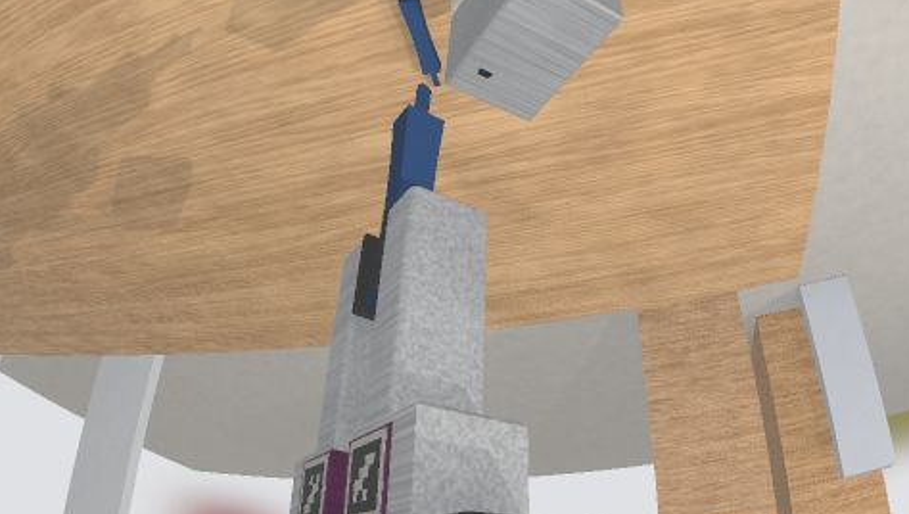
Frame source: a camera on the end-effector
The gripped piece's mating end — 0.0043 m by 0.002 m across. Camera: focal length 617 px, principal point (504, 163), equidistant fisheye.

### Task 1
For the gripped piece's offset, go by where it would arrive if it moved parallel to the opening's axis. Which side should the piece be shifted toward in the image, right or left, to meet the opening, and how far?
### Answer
Right, 17.2 mm
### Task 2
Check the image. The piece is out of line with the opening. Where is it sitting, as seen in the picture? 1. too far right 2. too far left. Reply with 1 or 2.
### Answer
2
